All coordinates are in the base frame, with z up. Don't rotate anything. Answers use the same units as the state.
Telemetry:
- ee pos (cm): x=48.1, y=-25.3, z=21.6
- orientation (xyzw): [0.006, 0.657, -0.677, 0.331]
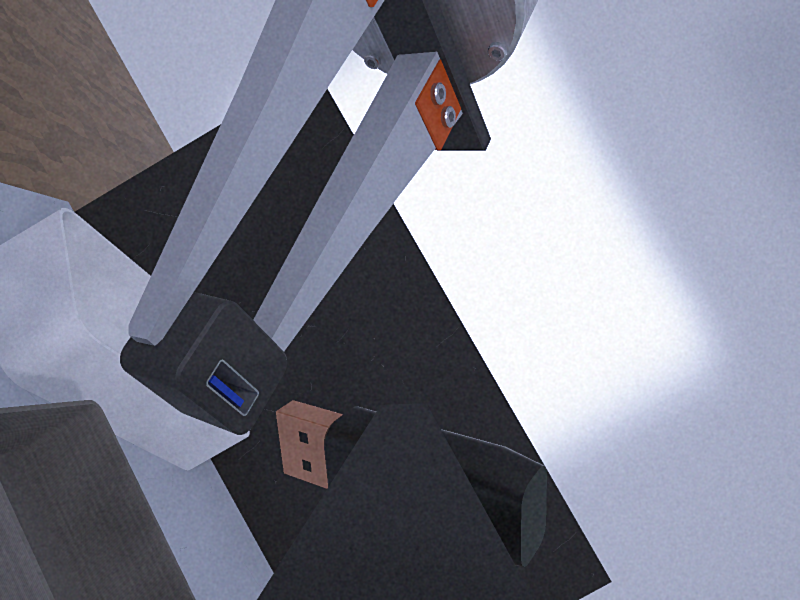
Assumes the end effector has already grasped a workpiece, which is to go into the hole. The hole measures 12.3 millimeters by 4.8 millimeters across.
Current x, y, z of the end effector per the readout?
x=48.1, y=-25.3, z=21.6

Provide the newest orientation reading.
[0.006, 0.657, -0.677, 0.331]
